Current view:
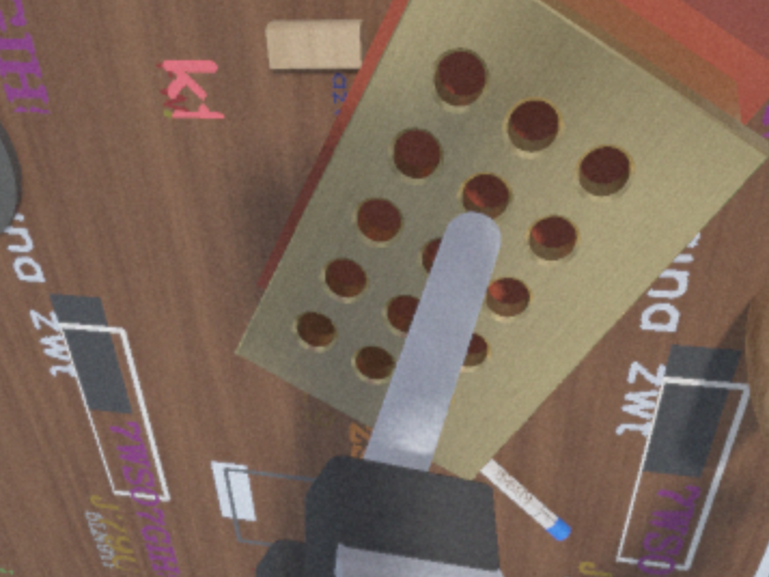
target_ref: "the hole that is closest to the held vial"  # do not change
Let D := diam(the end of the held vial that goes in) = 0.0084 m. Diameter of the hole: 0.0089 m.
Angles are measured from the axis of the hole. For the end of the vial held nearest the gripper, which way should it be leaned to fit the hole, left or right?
right
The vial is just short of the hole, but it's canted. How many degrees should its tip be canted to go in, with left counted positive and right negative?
+2.7°
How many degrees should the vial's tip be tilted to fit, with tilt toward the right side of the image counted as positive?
-2.7°
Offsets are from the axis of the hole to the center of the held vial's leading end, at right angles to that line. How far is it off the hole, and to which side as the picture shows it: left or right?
4.7 mm to the left
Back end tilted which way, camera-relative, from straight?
Away from the camera.
